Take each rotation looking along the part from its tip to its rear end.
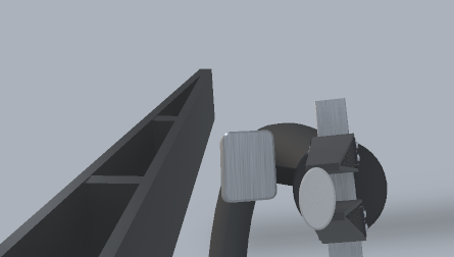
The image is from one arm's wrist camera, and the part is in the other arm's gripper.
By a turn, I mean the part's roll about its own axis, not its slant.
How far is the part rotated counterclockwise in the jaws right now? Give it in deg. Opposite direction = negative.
-4
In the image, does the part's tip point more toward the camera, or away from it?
toward
